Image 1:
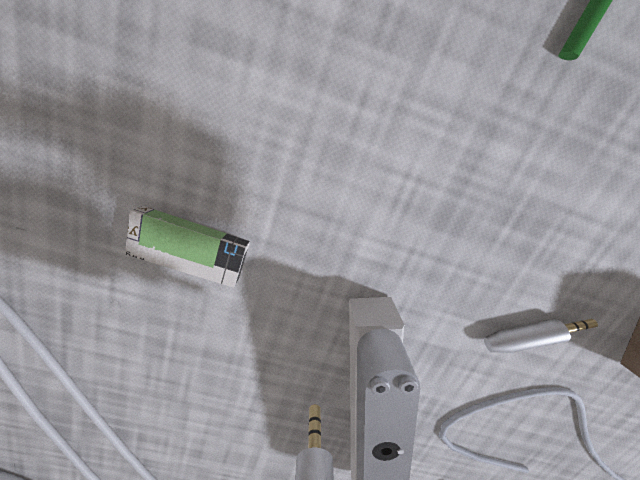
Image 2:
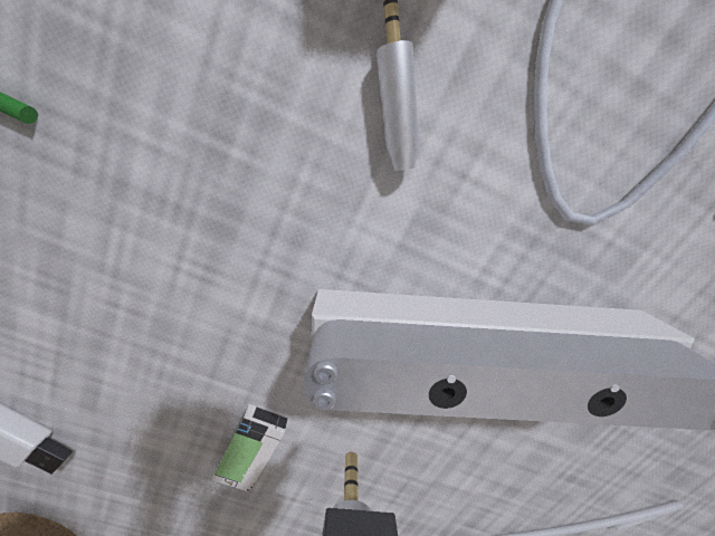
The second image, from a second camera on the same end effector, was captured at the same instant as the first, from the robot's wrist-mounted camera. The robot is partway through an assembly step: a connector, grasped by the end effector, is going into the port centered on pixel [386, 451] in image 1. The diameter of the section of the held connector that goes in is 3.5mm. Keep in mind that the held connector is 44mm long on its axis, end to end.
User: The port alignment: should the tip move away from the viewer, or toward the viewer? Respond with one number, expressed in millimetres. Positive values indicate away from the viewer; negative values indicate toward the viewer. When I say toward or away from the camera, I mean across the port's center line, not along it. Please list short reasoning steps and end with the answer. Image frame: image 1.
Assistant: Image 1: tip at (314, 406), port at (386, 451)
Image 2: tip at (351, 454), port at (447, 393)
Let g be the gap along the axis, d the offset away from image 1's camera, and s the offset to the right in image 1
s ≈ -21.1 mm
In image 1 it looks -12.8 mm out along the axis: 0.87 g + 0.49 d + 0.05 s = -12.8
In image 2 it looks -30.6 mm across the axis (right is positive): 0.92 d + 0.38 s = -30.6
Solving: g = 0.3 mm, d = -24.5 mm
Final answer: 24.5
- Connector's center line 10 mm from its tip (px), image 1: (314, 442)
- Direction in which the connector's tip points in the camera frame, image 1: [0.00, -0.34, 0.94]
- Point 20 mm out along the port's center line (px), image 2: (480, 476)
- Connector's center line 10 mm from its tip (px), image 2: (351, 494)
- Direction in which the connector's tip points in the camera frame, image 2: [0.00, -0.34, 0.94]
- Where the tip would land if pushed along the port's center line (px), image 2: (351, 454)
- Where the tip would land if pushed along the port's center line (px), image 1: (314, 406)

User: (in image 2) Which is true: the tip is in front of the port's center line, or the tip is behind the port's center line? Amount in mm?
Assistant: 16.8 mm behind
